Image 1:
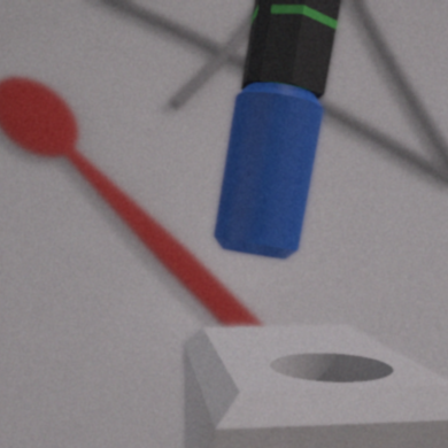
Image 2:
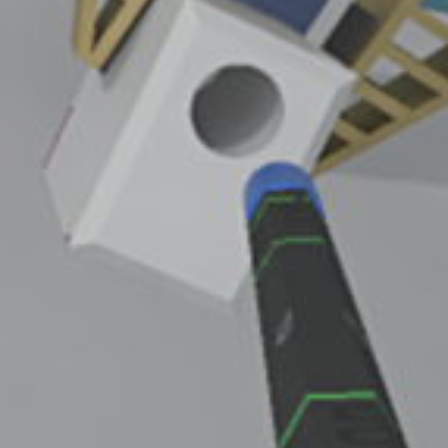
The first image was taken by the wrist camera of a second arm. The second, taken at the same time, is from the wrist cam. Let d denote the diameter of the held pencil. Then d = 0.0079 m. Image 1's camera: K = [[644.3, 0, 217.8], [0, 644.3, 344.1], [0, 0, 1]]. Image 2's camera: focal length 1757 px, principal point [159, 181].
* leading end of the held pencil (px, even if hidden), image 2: [279, 196]
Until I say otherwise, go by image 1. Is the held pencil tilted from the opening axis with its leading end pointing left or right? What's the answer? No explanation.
left
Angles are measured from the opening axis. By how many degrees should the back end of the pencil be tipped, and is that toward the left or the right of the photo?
9°, toward the left.
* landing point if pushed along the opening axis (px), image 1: [252, 354]
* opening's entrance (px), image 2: [237, 111]
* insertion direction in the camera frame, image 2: [-0.13, -0.23, 0.97]
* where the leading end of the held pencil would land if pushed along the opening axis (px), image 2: [263, 176]
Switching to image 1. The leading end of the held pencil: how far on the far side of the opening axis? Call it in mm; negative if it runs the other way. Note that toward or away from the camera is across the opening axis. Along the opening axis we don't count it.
3.8
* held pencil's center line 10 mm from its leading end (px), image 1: [273, 141]
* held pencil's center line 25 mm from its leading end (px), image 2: [291, 246]
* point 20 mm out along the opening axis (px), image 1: [340, 124]
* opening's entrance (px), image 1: [330, 366]
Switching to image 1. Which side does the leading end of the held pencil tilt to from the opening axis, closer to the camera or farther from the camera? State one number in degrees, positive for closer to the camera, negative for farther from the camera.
3
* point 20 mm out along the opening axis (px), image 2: [272, 149]
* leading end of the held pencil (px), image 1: [253, 254]
